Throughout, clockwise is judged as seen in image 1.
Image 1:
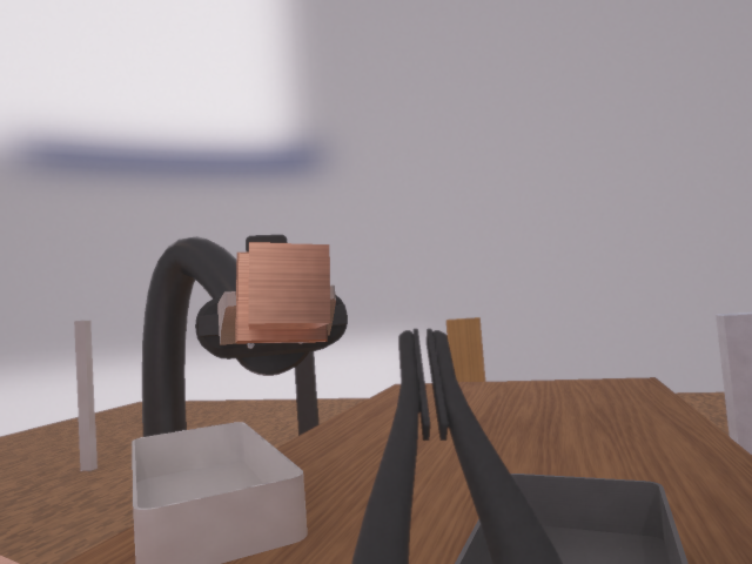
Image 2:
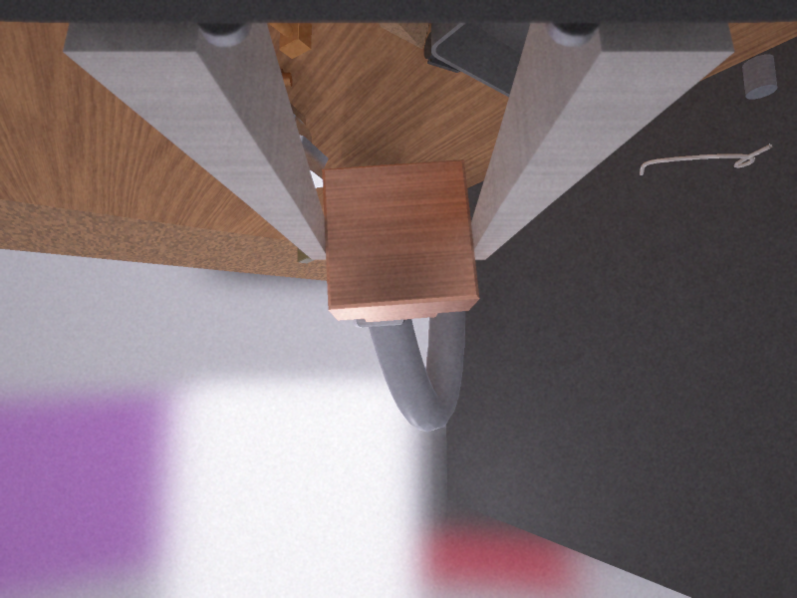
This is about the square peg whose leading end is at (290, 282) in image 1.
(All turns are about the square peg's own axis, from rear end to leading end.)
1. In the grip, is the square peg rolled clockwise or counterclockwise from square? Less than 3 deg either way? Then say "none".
Clockwise
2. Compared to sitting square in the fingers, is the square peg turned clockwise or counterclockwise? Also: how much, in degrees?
4 deg clockwise
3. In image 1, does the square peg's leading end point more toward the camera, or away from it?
Toward
